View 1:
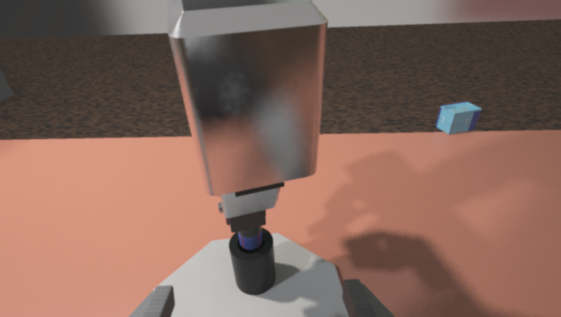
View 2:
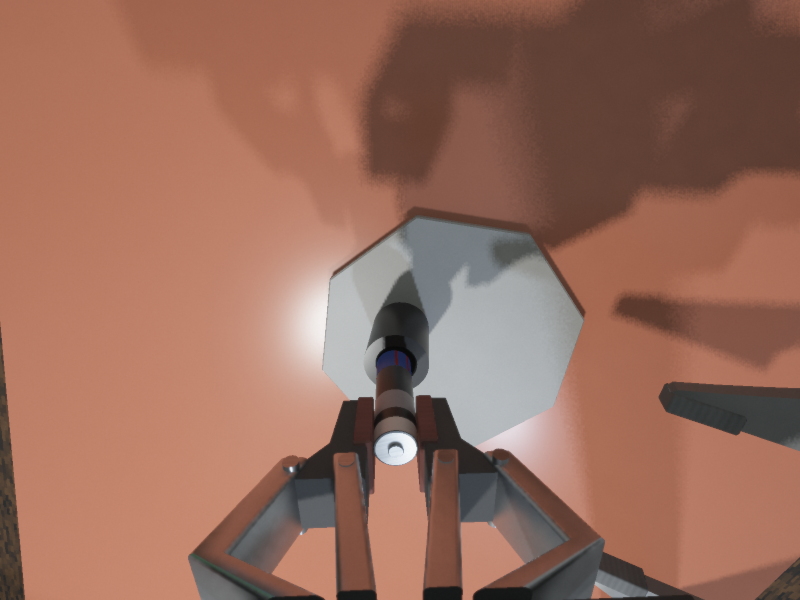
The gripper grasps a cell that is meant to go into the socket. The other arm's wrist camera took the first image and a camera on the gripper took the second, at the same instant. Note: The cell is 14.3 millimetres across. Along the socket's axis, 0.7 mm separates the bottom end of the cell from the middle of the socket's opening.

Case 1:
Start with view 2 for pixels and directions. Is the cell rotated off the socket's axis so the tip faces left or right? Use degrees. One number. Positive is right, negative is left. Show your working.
Tip at (393, 364)
50 mm back along its center line: (395, 449)
If it were straight, that would be at (381, 449)
The difference has a component of 14.1 px right
At about 3.19 px/mm, that's 14.1 / 3.19 = 4.4 mm
Its back end leans asin(4.4 / 50) = 5° that way, so its tip points left
Final answer: -5
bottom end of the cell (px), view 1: (251, 240)
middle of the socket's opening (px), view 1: (251, 242)
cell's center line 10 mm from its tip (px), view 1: (249, 230)
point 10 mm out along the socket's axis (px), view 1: (249, 231)
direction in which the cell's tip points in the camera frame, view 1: [0.02, 0.78, 0.62]
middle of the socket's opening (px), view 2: (396, 364)
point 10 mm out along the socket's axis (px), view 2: (394, 377)
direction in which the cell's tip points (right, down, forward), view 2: [-0.03, -0.38, 0.92]
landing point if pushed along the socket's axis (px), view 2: (393, 363)
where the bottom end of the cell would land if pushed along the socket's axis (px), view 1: (251, 241)
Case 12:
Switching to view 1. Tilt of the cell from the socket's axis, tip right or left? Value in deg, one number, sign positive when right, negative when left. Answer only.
0
